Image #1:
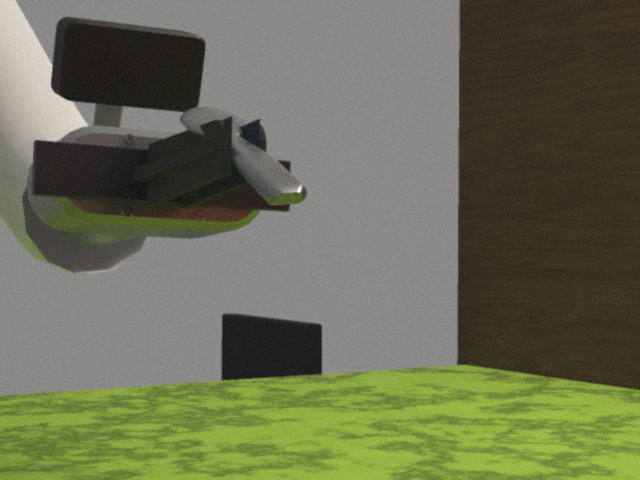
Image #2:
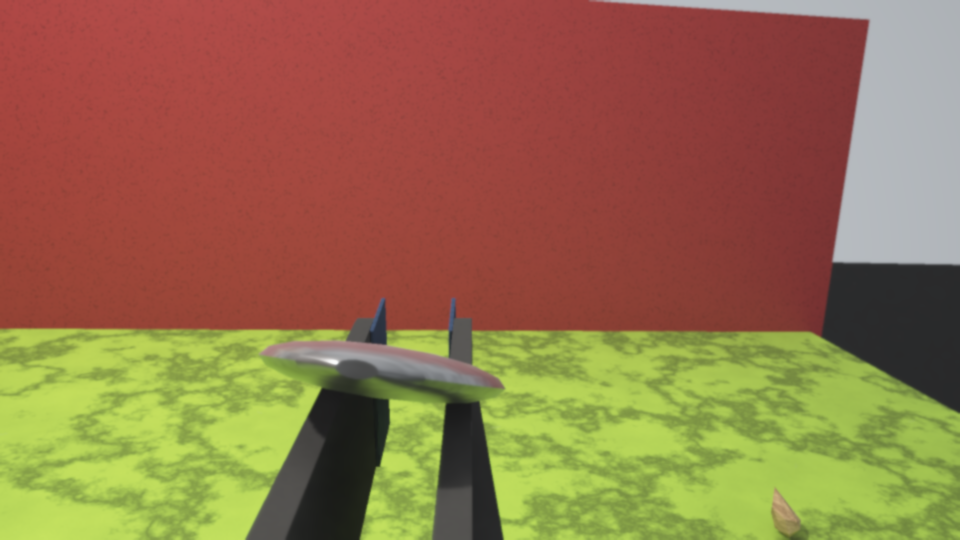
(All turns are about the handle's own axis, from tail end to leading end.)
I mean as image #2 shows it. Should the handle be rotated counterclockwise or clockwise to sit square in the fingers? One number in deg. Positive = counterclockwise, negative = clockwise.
8

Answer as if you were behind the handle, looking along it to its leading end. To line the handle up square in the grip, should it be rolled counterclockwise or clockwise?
counterclockwise

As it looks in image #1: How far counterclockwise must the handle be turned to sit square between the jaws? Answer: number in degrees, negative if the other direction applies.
-8
